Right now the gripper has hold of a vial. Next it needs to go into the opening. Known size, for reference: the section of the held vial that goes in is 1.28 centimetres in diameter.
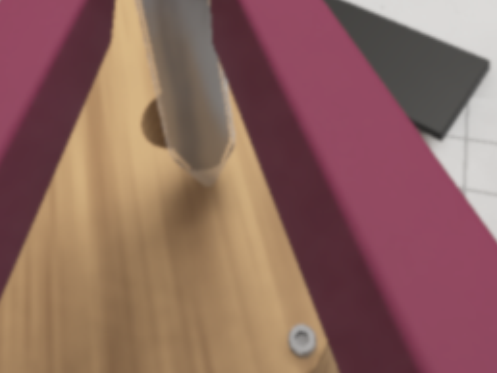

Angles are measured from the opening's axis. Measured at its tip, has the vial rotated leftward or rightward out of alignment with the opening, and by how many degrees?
Leftward, 5°

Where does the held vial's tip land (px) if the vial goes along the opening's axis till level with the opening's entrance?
[208, 179]

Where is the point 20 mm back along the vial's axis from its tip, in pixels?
[195, 109]

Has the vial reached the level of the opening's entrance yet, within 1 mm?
yes

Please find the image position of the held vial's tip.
[208, 179]

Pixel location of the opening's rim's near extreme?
[184, 146]

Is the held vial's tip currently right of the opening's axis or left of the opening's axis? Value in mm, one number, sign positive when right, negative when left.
2.4

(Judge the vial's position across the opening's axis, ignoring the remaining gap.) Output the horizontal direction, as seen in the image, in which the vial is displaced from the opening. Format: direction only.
right

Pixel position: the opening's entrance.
[175, 117]

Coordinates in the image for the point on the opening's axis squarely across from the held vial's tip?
[174, 116]

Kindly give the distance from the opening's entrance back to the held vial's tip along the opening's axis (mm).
0.3

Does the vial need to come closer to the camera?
No.

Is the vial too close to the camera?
Yes.
